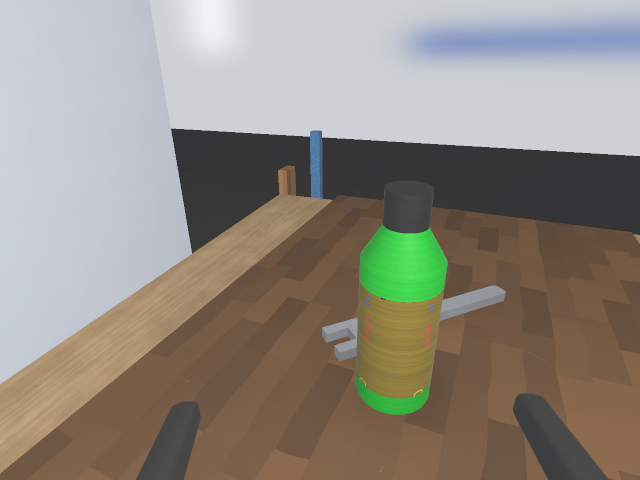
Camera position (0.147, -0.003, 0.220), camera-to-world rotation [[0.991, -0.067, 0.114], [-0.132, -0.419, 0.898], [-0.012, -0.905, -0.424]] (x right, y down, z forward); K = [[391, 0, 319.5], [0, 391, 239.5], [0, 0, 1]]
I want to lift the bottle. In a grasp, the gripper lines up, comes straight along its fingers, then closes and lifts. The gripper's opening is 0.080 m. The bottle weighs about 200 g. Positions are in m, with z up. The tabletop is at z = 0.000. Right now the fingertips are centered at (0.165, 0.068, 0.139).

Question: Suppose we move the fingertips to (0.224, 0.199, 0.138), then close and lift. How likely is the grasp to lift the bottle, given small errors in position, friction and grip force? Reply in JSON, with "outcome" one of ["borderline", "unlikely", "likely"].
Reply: {"outcome": "borderline"}

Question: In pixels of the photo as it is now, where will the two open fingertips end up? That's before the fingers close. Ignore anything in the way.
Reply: (338, 215) and (477, 212)

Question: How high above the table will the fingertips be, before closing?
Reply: 0.138 m
